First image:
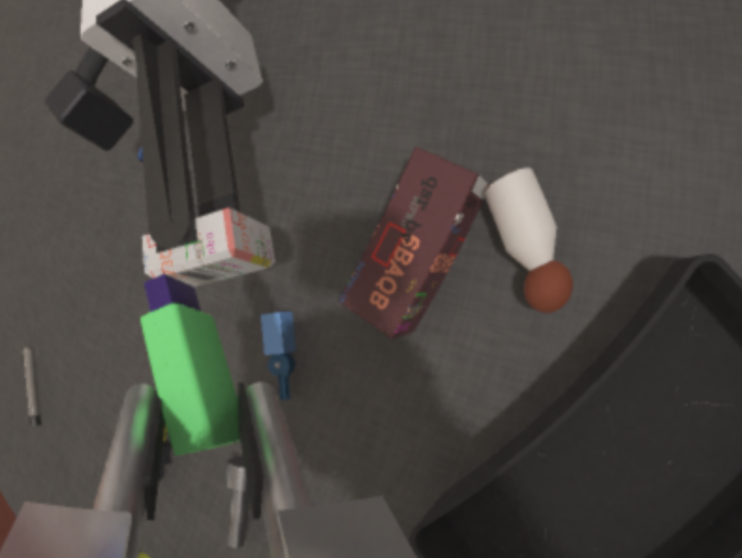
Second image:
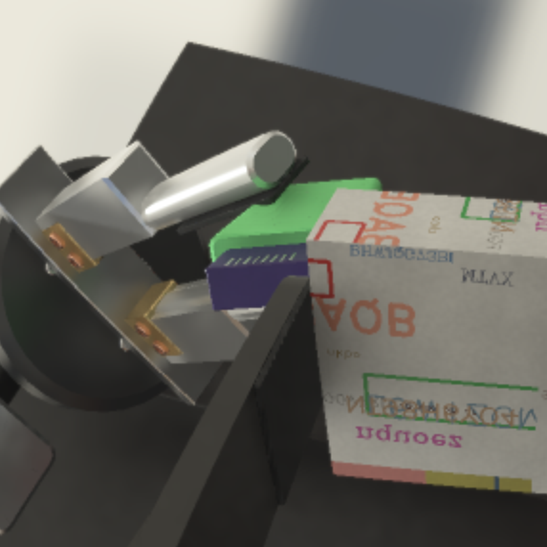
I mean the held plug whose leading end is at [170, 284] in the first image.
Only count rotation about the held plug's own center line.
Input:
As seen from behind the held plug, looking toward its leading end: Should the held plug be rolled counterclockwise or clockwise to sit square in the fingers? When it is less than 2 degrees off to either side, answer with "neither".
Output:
Clockwise
